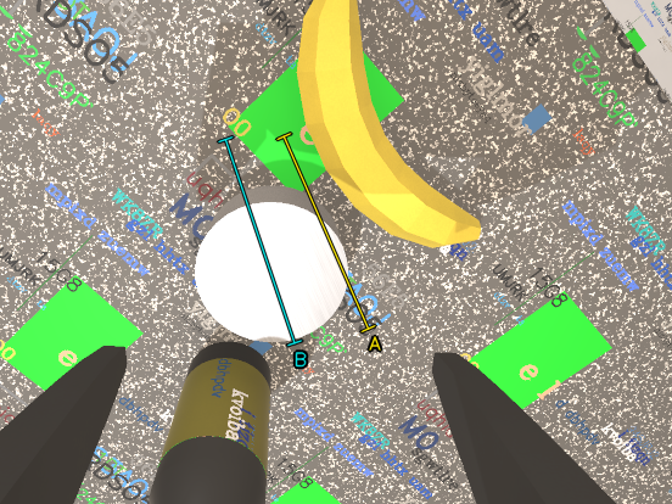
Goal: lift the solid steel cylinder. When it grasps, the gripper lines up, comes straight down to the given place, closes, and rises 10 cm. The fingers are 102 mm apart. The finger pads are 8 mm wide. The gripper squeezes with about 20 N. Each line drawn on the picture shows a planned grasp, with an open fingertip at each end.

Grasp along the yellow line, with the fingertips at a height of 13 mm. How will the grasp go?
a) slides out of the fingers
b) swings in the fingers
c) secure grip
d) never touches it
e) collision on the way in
a
